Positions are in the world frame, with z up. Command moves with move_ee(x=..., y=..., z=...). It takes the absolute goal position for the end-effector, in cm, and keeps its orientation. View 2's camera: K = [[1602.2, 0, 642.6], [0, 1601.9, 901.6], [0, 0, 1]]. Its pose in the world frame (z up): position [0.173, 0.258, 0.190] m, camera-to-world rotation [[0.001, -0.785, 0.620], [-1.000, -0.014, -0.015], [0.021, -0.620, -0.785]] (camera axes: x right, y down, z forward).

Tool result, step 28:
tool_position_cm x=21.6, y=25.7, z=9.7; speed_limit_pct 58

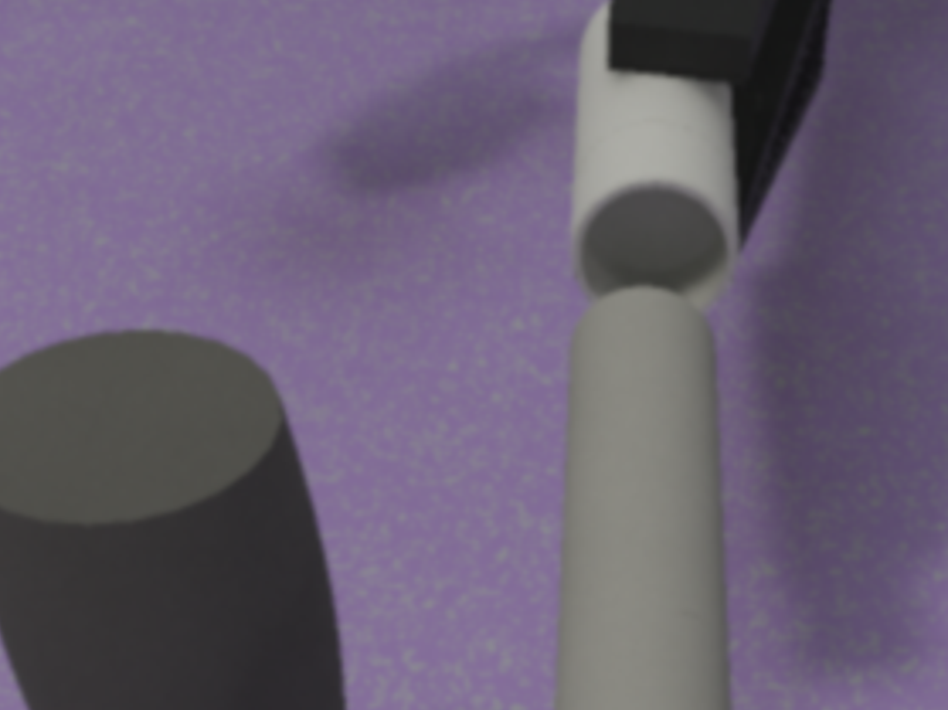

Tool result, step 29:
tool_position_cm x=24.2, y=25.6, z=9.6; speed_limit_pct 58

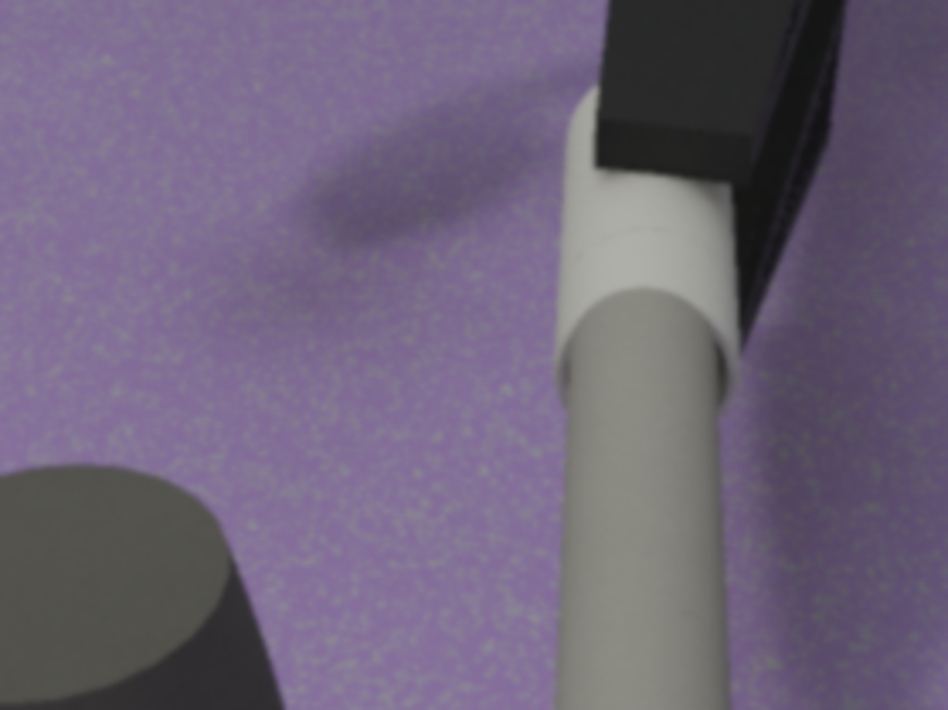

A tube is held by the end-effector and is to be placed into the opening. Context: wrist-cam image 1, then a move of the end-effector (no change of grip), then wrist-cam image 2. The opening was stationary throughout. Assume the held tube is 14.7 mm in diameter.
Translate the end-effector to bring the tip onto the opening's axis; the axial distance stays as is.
move_ee(x=24.2, y=25.5, z=9.2)
